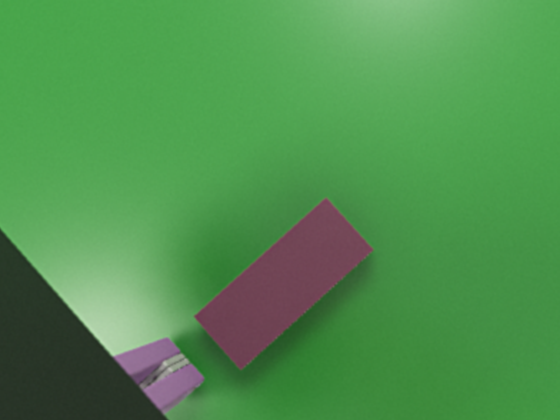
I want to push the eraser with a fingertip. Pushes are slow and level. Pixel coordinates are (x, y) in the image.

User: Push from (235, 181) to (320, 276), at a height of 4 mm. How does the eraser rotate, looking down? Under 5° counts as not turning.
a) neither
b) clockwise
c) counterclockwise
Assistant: b
